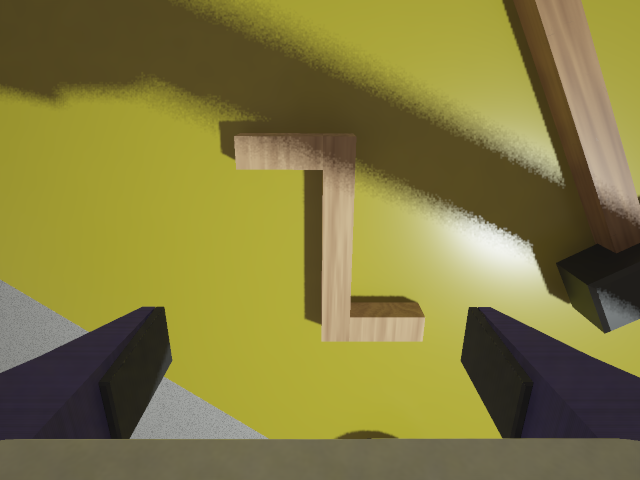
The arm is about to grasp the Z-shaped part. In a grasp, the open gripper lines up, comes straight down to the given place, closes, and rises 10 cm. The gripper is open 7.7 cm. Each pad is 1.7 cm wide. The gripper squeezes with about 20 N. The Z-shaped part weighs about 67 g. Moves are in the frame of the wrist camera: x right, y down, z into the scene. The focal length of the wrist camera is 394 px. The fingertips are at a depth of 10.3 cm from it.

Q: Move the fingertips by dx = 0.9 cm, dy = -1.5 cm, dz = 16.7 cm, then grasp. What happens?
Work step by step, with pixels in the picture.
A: Open fingertips: (275, 253) and (388, 253)
Their height above the table: 1.8 cm
Way in: clear.
The fingers overlap it by 0.4 cm from their tips.
Width at the pads: 1.9 cm
Once gripped, the pads press on it head-on.
Weight: about 67 g
Center of mass: (336, 242), 0.5 cm horizontally from the middle of where it's gripped
The pads can hold that.
Answer: It's held firmly, and lifts cleanly.

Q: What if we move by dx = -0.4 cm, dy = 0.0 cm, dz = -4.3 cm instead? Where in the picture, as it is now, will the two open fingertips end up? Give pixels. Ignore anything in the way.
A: (35, 399) and (537, 399)

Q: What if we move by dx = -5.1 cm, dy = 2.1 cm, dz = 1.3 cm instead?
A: (12, 395) and (274, 394)

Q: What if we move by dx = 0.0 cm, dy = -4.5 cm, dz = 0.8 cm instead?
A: (180, 166) and (453, 167)
